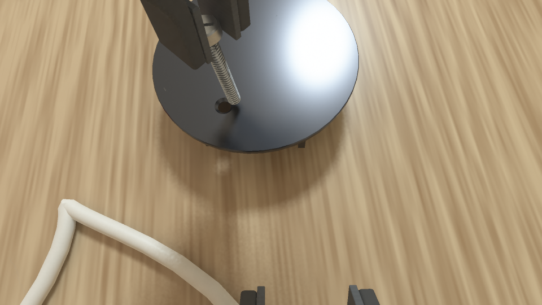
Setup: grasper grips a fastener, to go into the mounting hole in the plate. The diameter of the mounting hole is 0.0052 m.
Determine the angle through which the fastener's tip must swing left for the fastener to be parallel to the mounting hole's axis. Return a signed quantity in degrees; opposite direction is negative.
4
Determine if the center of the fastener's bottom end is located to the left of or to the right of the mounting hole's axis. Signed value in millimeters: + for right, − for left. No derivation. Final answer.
4.8
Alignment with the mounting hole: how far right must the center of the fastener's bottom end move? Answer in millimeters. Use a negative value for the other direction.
-4.8
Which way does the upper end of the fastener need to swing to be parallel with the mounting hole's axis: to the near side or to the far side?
Near side
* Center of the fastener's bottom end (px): (234, 99)
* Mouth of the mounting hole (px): (223, 105)
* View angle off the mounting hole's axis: 31 degrees
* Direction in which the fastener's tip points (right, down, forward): [0.14, 0.45, 0.88]
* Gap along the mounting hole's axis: 3.2 mm
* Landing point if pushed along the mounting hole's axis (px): (235, 104)
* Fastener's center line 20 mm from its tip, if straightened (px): (225, 68)
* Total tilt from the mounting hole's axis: 9 degrees
